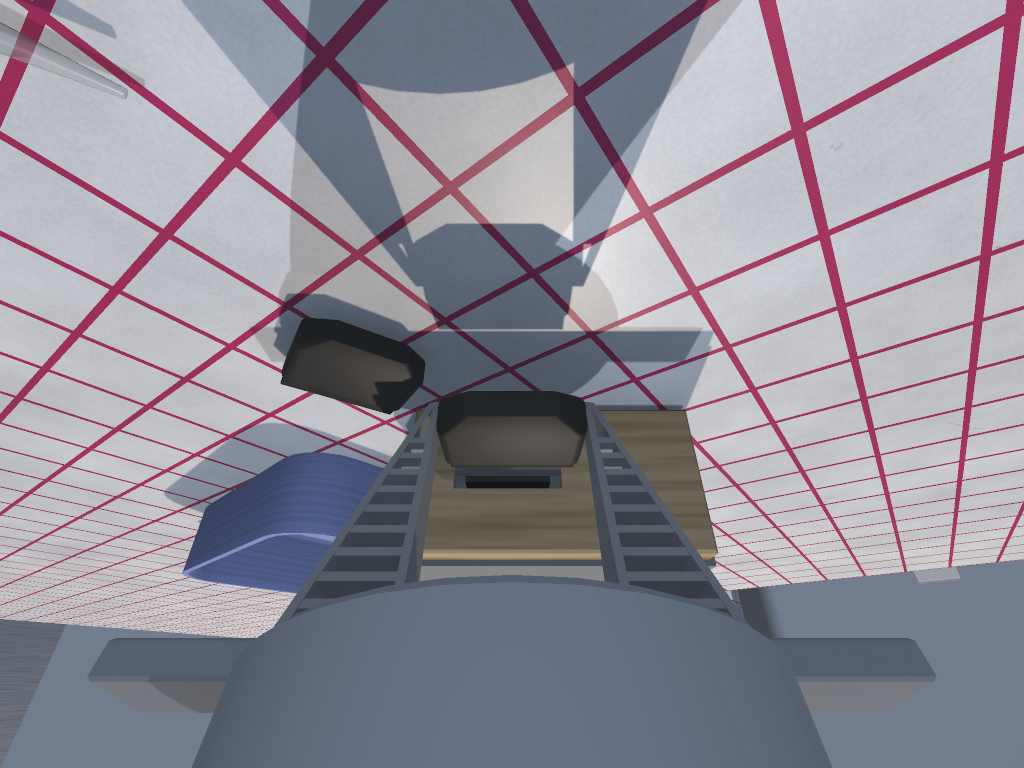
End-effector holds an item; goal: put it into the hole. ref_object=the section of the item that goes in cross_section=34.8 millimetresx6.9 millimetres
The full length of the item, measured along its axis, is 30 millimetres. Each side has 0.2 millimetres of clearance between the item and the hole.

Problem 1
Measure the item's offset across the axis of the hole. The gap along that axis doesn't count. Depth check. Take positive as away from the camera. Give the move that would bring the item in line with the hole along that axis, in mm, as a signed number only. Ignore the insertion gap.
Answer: +1.6

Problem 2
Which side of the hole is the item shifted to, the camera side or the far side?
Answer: The camera side, 1.6 mm.

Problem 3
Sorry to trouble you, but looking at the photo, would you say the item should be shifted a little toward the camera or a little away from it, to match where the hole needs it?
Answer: away

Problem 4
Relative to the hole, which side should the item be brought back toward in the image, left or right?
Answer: Left
